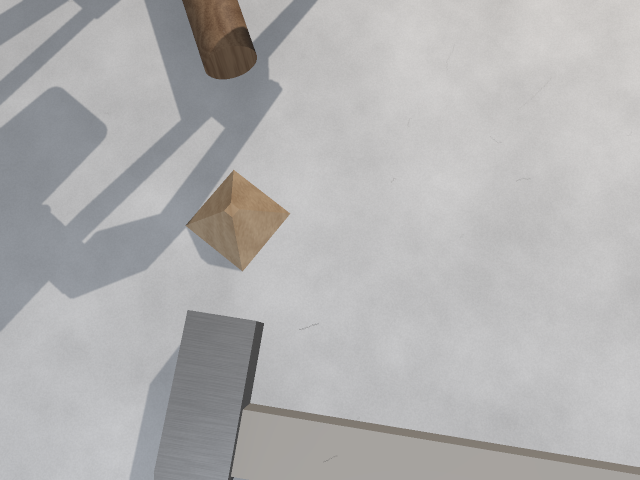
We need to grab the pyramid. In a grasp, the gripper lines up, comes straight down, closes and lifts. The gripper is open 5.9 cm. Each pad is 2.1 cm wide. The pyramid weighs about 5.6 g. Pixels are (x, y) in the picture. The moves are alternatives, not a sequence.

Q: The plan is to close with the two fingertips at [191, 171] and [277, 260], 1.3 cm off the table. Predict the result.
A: It slips out of the fingers as they lift.

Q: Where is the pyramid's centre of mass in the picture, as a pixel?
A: [236, 217]

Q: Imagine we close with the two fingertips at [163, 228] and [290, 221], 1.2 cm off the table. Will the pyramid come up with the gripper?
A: No
